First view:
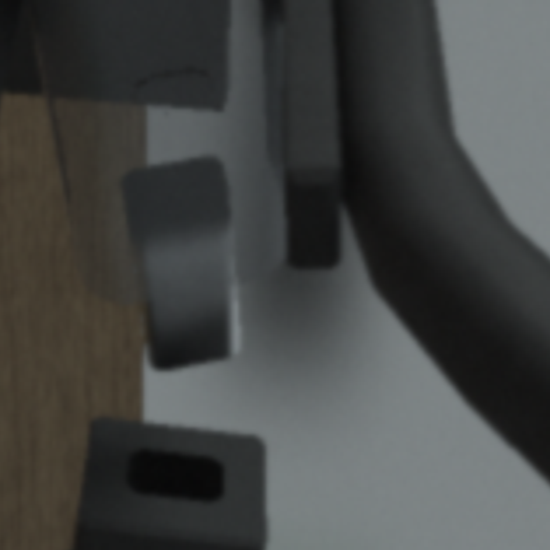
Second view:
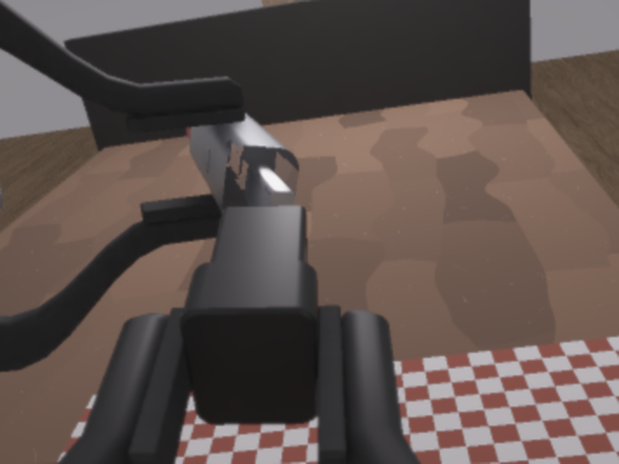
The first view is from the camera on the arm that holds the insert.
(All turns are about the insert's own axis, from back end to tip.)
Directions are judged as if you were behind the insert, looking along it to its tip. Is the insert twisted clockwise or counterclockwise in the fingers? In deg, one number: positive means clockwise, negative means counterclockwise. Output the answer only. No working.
-12.2
